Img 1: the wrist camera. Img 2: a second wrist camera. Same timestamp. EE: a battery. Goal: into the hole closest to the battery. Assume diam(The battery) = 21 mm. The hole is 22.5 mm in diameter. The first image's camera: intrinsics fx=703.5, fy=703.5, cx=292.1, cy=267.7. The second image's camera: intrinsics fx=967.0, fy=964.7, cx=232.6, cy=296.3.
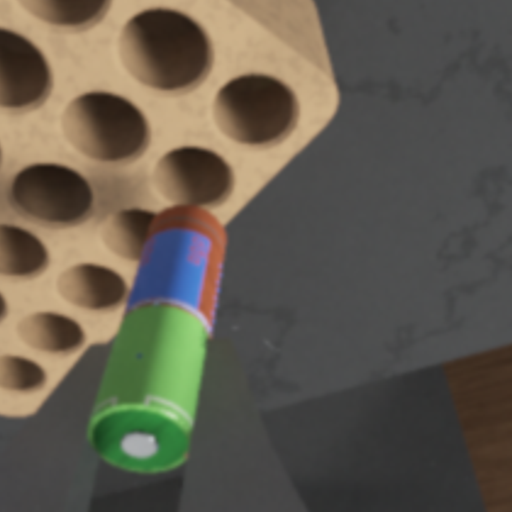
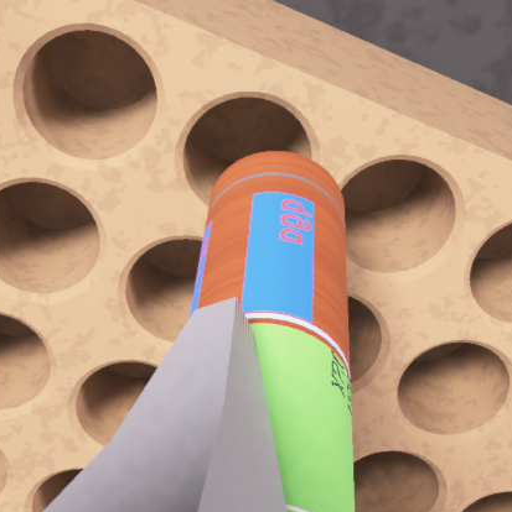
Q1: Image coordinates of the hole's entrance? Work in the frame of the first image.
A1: (191, 180)
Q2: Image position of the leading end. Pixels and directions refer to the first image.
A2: (187, 235)
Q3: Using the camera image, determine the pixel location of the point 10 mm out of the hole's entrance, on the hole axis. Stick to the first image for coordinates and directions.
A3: (191, 203)
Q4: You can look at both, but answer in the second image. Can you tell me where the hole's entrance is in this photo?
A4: (247, 162)
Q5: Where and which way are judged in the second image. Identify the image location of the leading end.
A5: (276, 209)
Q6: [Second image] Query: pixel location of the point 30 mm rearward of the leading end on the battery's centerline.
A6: (268, 332)
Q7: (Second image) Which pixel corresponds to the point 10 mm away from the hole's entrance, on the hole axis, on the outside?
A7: (249, 185)
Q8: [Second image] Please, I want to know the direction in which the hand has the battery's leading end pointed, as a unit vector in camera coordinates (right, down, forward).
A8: [0.07, -0.61, 0.79]
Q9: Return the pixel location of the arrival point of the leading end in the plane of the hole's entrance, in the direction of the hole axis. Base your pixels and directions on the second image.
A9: (269, 163)
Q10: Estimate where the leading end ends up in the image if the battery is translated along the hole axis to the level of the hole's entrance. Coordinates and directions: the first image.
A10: (188, 190)
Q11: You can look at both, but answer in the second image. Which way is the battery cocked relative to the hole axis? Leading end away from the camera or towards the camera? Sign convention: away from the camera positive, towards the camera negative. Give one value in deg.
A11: -8
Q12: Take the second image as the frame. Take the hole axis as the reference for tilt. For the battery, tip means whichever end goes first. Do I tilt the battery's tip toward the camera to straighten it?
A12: No.
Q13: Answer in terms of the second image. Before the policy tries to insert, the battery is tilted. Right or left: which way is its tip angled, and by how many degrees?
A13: Right, 6 degrees
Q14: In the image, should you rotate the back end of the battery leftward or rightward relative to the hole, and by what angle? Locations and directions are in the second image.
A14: Rightward, 6°
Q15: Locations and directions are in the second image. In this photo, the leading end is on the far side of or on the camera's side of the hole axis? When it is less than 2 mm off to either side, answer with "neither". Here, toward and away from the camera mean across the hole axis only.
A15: neither
